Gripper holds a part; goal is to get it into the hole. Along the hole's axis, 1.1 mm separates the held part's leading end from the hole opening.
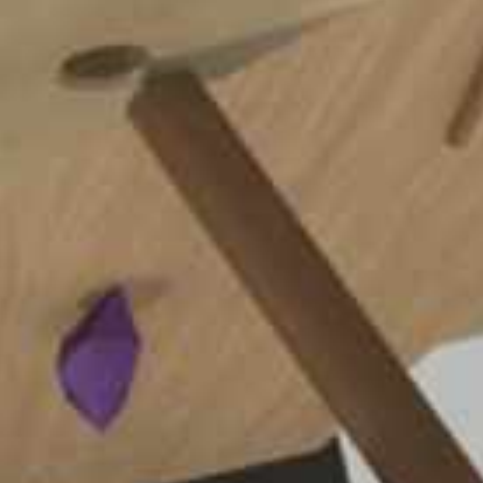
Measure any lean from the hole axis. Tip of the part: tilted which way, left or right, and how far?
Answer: 20° to the left

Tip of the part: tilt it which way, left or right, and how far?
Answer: 20° to the right

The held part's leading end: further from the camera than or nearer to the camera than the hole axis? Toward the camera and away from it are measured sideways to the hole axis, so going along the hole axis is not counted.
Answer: further

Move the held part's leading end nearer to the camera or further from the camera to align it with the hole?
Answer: nearer

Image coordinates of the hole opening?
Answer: (108, 68)

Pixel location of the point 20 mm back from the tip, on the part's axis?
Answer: (322, 325)

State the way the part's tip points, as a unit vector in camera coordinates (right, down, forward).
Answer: [-0.60, -0.76, 0.23]

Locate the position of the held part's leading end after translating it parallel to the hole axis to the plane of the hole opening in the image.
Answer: (158, 80)

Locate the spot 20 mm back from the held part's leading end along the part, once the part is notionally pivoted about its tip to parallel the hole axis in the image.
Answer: (220, 372)
